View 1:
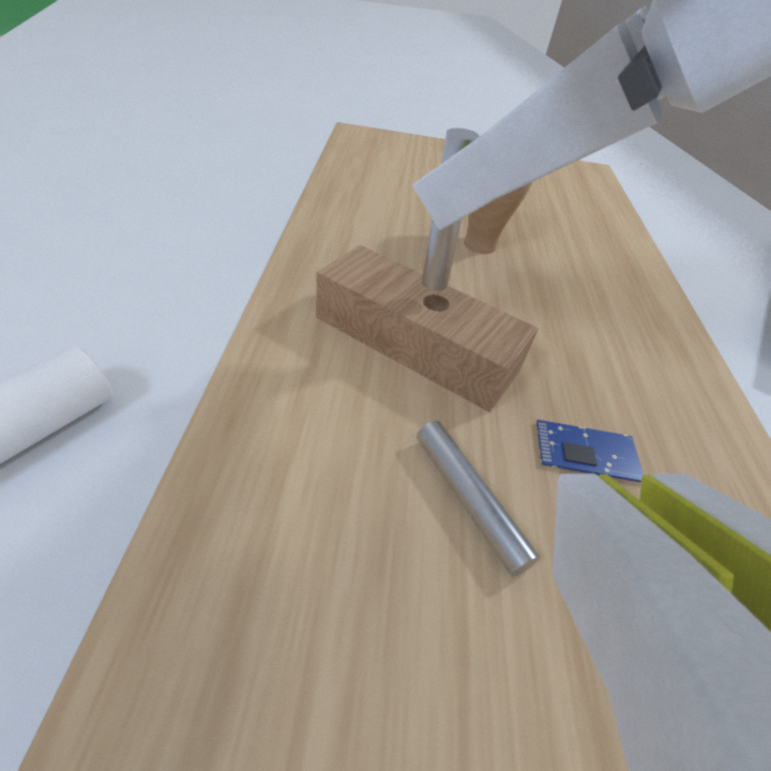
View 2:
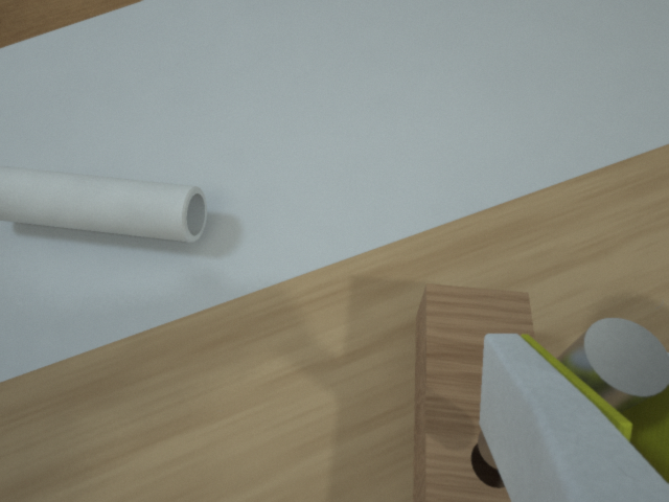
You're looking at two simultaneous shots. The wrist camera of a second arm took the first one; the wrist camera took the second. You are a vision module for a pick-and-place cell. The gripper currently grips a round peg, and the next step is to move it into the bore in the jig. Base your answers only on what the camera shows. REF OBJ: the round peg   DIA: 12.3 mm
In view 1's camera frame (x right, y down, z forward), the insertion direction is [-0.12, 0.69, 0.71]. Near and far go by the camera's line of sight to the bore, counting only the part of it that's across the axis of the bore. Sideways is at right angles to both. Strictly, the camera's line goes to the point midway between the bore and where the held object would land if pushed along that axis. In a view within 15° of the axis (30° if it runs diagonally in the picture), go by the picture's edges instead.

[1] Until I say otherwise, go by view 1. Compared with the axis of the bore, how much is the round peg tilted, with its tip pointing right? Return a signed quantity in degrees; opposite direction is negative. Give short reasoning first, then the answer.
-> Tip at [434, 283]
50 mm back along its center line: [455, 173]
If it were straight, that would be at [459, 174]
The difference has a component of 3.8 px left
At about 2.59 px/mm, that's 3.8 / 2.59 = 1.5 mm
Its rear end leans asin(1.5 / 50) = 2° that way, so its tip points right
=> 2
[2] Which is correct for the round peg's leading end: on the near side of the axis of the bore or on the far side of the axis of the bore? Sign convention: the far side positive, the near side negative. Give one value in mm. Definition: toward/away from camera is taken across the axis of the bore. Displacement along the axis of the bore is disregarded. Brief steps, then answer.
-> View 1: tip at [434, 283], bore at [436, 302]
View 2: tip at [500, 445], bore at [494, 462]
Let g be the gap along the axis, d the offset away from view 1's camera, and s the offset to the right in view 1
s ≈ -2.8 mm
In view 1 it looks 8.5 mm out along the axis: 0.82 g + 0.57 d = 8.5
In view 2 it looks 3.7 mm out along the axis: 0.32 g + 0.94 d - 0.11 s = 3.7
Solving: g = 10.3 mm, d = 0.1 mm
=> 0.1
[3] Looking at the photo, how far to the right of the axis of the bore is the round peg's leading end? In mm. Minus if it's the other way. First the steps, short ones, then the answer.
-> Tip at [434, 283], bore at [436, 302]
Gap along the axis ≈ 10.3 mm
Pushed straight in, it lands at [430, 301]
Its miss has a component of 5.8 px left
Scale that way ≈ 2.11 px/mm
Offset = 5.8 / 2.11 = 2.7 mm
=> -2.7
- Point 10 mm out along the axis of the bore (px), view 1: [440, 285]
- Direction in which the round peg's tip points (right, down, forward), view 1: [-0.09, 0.70, 0.70]
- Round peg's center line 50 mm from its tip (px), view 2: [583, 386]
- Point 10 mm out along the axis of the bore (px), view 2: [504, 456]
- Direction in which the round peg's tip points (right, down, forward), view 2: [0.00, 0.57, 0.82]
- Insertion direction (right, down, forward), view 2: [0.00, 0.54, 0.84]
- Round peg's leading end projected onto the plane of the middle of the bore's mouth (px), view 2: [490, 452]
